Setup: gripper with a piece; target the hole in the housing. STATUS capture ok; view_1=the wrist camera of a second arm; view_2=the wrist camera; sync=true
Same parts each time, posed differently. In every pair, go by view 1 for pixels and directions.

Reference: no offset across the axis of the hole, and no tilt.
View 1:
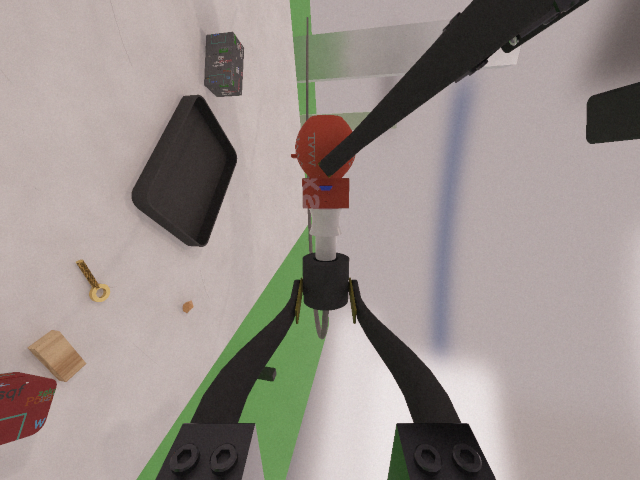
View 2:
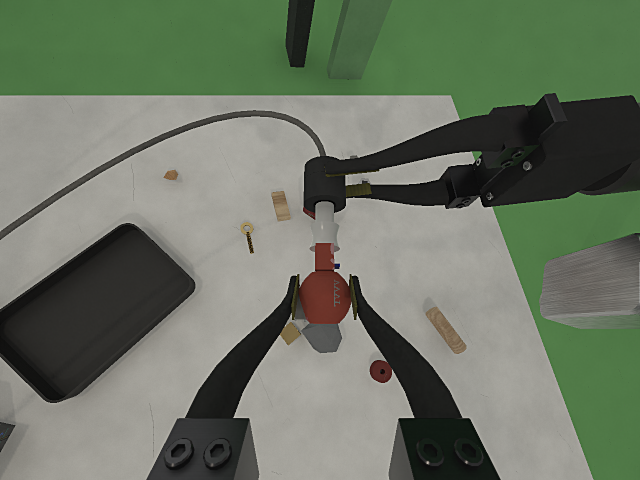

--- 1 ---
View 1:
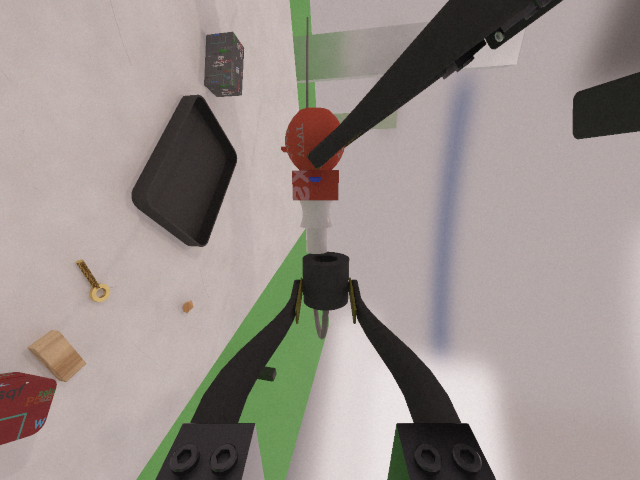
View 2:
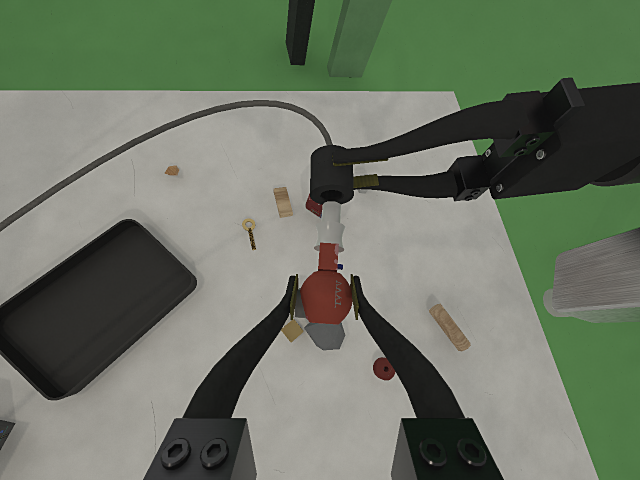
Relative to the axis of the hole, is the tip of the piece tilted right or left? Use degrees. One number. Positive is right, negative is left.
0

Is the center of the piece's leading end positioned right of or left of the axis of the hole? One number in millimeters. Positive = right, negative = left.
-4.6

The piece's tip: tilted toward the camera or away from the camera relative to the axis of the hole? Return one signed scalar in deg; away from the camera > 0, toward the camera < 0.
-4

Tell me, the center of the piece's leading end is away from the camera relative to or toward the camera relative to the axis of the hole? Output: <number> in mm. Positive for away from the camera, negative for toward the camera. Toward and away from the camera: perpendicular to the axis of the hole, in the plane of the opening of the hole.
-0.1

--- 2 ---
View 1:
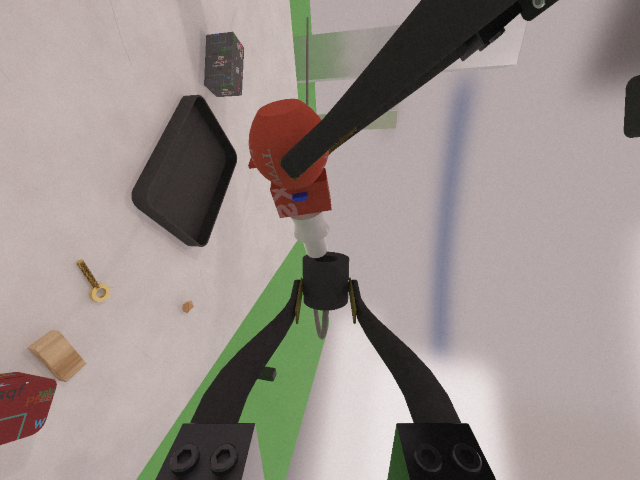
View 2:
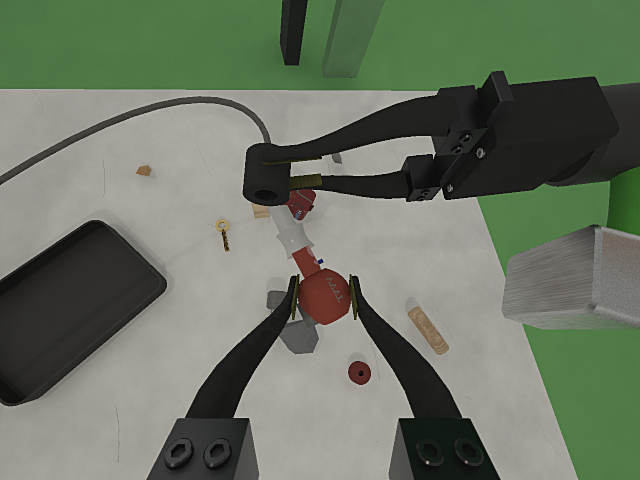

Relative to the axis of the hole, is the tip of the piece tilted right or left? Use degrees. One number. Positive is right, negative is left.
+10

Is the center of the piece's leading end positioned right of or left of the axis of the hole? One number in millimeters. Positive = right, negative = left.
-4.4

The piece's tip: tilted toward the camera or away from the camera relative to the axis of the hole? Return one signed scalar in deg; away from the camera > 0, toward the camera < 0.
+29

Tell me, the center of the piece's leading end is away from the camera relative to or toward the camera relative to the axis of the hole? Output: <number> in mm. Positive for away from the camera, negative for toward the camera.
-5.9

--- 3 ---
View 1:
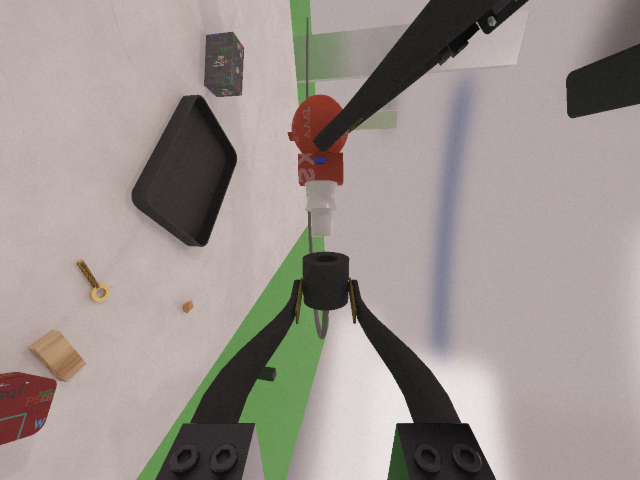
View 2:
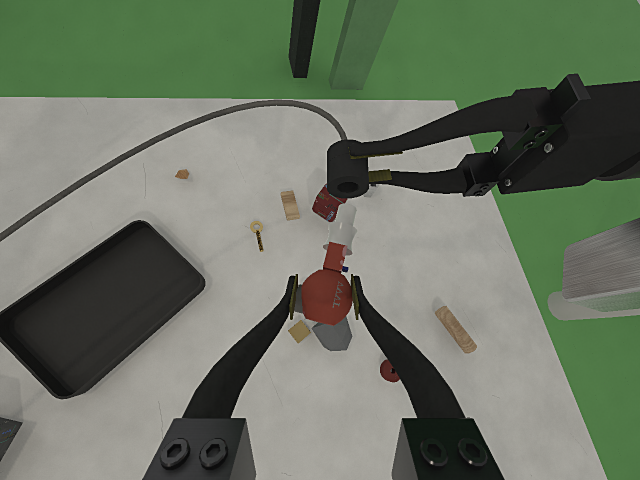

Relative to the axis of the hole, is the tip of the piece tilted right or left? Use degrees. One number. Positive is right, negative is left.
+1

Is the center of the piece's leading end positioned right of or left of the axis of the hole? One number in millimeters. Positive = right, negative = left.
-2.0

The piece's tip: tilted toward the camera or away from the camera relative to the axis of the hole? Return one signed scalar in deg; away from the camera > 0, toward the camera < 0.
-14

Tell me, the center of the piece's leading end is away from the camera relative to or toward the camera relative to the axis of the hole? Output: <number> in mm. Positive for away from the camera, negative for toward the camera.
+0.1

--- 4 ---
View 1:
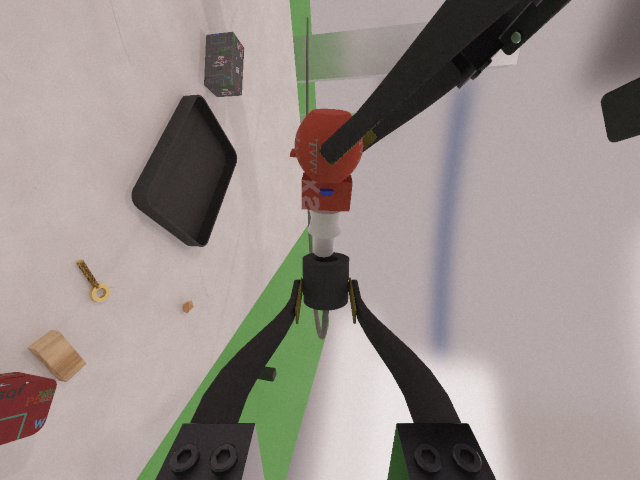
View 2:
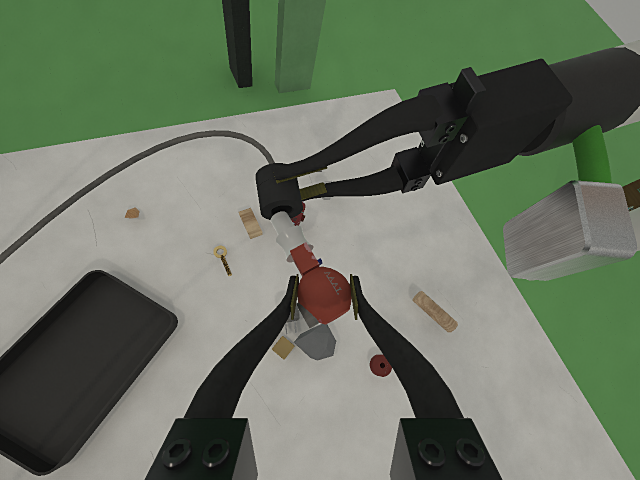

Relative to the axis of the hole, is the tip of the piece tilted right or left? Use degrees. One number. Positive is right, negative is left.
-3

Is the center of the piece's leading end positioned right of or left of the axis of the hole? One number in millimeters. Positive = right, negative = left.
-1.3

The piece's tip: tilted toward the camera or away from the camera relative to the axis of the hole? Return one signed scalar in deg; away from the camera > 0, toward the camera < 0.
+19

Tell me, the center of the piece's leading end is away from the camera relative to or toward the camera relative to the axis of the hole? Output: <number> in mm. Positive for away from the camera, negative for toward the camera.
+2.8
